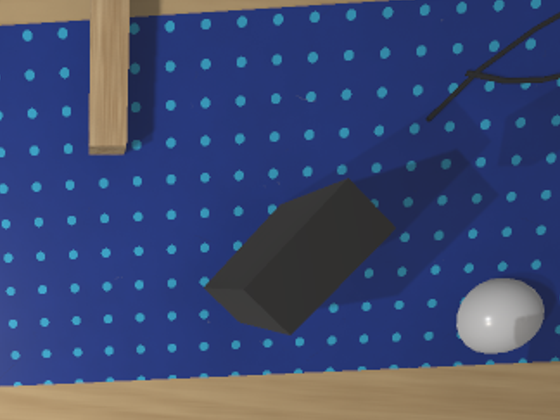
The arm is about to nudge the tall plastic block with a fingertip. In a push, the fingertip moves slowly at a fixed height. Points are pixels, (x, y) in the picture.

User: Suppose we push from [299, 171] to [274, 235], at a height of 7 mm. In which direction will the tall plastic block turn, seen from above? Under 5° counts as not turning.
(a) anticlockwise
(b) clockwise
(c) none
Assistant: c
